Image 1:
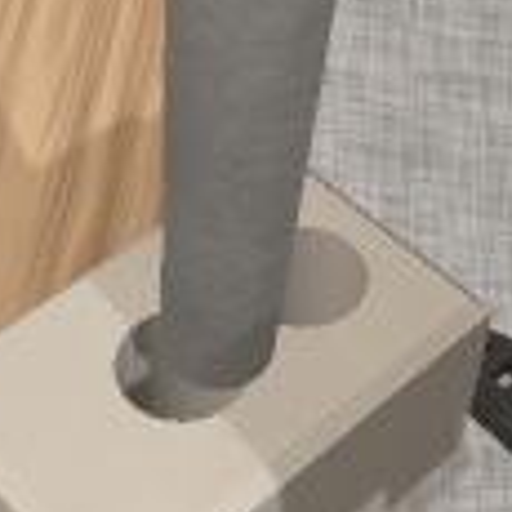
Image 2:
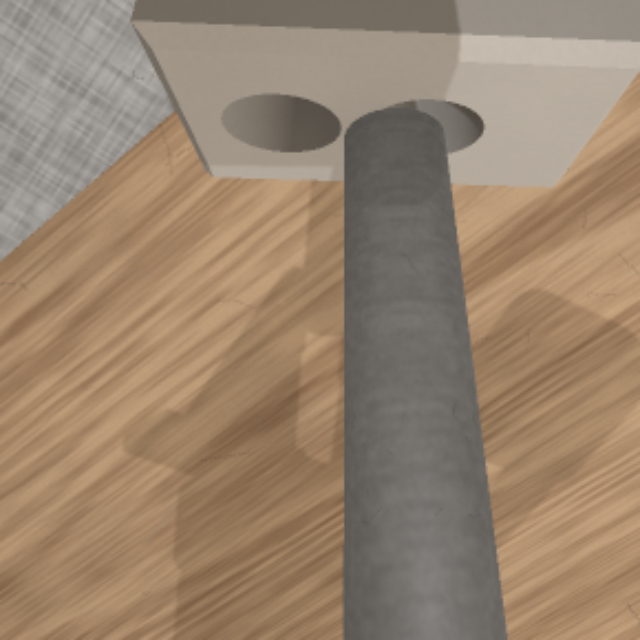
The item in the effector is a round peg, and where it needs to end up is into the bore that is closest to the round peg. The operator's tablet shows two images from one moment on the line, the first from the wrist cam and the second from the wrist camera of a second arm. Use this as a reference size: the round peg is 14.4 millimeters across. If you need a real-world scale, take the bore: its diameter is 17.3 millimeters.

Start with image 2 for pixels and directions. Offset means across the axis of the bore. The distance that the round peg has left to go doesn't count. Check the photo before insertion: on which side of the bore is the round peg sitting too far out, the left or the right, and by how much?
The left, 4 mm
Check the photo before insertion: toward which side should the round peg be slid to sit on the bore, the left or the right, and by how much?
The right, 4 mm
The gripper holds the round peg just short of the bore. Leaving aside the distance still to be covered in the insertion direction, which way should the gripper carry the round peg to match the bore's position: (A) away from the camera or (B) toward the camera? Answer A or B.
A
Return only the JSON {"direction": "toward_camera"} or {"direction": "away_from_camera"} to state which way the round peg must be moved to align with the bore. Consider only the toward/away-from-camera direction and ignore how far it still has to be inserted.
{"direction": "away_from_camera"}
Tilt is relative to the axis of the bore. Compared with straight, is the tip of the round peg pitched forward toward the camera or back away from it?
The tip is pitched back away from the camera.
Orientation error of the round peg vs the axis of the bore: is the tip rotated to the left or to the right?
Left
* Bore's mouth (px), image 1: [183, 362]
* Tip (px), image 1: [218, 337]
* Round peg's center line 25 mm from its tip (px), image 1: [228, 228]
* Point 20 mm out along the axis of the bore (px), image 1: [176, 260]
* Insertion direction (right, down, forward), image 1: [-0.02, 0.66, 0.75]
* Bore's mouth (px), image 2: [425, 130]
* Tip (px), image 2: [394, 139]
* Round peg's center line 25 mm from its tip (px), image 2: [405, 310]
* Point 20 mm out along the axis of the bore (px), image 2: [428, 263]
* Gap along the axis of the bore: 2 mm
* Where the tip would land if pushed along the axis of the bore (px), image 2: [394, 124]
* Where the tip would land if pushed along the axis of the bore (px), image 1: [218, 349]
